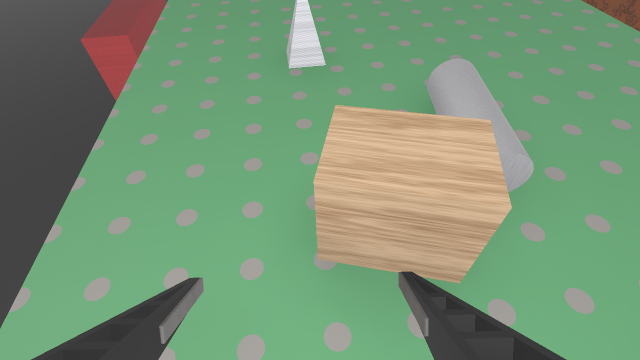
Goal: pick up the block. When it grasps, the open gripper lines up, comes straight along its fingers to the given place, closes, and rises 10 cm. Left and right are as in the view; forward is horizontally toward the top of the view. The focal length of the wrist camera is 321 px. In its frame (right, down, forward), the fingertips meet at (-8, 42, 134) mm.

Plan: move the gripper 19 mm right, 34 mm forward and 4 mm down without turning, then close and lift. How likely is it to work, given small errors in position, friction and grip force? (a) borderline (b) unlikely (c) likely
b

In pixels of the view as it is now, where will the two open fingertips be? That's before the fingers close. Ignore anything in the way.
(260, 220) and (424, 215)
